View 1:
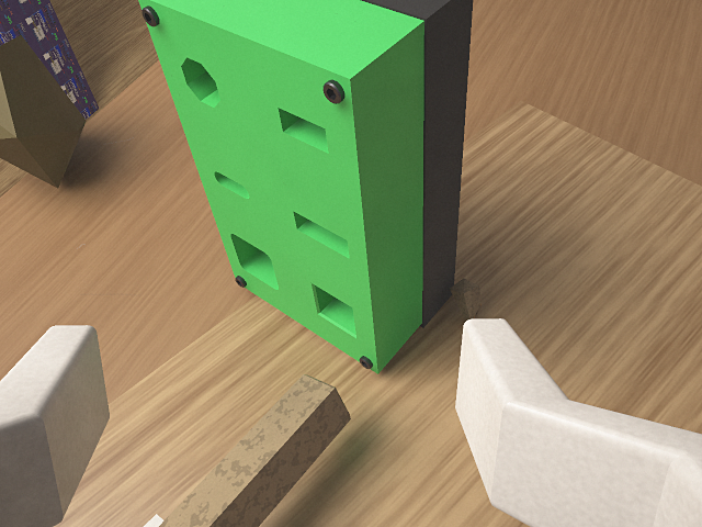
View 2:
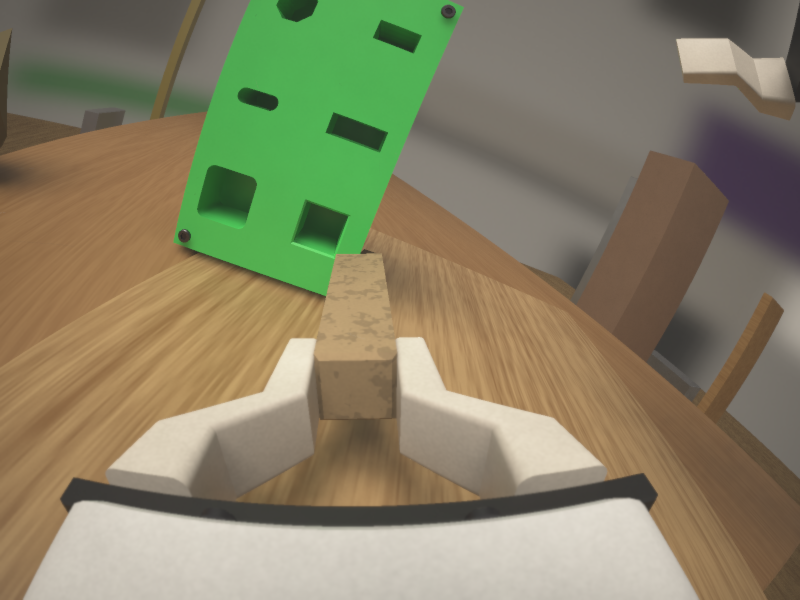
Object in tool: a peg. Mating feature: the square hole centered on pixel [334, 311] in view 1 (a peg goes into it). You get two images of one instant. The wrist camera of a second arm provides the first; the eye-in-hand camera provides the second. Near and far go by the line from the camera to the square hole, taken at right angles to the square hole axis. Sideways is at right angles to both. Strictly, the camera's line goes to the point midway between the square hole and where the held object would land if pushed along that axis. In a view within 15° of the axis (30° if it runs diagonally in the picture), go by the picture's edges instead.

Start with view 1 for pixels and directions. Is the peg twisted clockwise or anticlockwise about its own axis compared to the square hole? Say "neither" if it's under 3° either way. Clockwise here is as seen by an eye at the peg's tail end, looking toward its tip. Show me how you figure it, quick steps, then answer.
Across its tip, its midline runs from [321, 381] to [335, 407]
Matched to the square hole, that would run from [326, 384] to [330, 404]
So it's rolled about 21° anticlockwise
Final answer: anticlockwise

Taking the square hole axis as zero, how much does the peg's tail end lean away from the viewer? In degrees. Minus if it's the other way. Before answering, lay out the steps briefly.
If it were straight, the peg would be seen about 72° from end-on
It's seen about 71° from end-on
Its tail end leans 72 - 71 = 1° toward the viewer, so its tip points away from the viewer
Final answer: -1
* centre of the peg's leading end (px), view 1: [328, 394]
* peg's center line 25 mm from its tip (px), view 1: [284, 443]
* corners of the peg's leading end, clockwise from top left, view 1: [308, 375], [335, 387], [349, 414], [322, 401]
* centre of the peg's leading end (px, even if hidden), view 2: [359, 274]
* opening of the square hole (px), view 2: [320, 229]
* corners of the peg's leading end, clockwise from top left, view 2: [339, 256], [378, 255], [378, 292], [340, 293]
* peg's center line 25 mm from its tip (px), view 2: [358, 297]
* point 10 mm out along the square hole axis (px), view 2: [317, 234]
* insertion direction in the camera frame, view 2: [-0.07, -0.38, 0.92]
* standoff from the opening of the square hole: 29.3 mm
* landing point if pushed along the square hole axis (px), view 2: [360, 253]
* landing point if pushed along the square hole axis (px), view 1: [375, 342]
